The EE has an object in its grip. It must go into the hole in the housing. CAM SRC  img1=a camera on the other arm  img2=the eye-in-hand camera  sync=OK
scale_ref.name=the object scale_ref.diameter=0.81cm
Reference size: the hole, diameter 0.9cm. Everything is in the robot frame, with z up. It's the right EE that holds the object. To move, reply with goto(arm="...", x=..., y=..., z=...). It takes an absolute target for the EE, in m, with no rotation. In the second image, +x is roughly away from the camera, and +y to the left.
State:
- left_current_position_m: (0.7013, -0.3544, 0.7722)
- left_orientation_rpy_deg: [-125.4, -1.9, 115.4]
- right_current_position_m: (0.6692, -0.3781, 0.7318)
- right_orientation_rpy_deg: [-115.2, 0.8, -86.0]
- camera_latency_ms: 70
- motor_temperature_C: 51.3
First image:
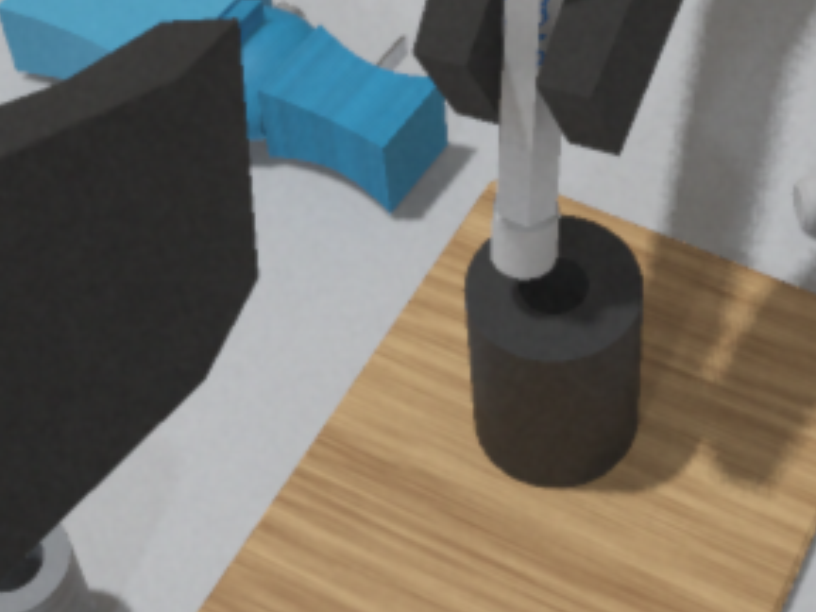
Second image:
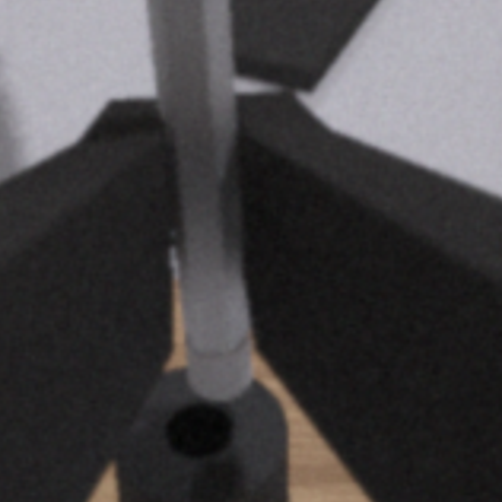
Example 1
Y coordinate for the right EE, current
-0.3781 m

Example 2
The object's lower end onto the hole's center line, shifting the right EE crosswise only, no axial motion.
goto(arm="right", x=0.6667, y=-0.3751, z=0.7318)
